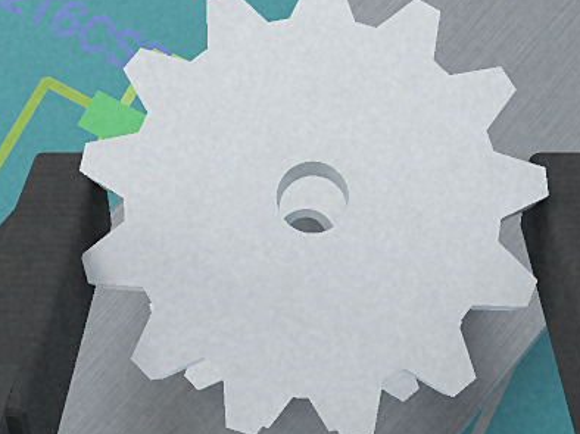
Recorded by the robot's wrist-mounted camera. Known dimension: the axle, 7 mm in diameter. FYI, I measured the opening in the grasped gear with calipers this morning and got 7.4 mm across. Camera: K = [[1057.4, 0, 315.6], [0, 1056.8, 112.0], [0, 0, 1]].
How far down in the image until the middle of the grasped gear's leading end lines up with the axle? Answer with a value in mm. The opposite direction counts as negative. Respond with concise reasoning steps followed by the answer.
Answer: Bottom at [312, 209], axle at [305, 237]
Gap along the axis ≈ 6.3 mm
Pushed straight on, it lands at [313, 216]
Its miss has a component of 21.3 px up in the image
Scale that way ≈ 8.66 px/mm
Offset = 21.3 / 8.66 = 2.5 mm
Final answer: 2.5
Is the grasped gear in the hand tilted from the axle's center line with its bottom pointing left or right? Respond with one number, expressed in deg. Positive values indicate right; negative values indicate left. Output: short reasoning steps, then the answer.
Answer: Bottom at [312, 209]
10 mm back along its center line: [312, 195]
If it were straight, that would be at [312, 195]
The difference has a component of 0.0 px right
At about 9.94 px/mm, that's 0.0 / 9.94 = 0.0 mm
Its top leans asin(0.0 / 10) = 0° that way
Final answer: 0
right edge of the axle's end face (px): [326, 237]
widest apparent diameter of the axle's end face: 41 px
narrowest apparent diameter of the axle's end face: 41 px
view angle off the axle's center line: 6°
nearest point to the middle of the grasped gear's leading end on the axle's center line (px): [305, 231]
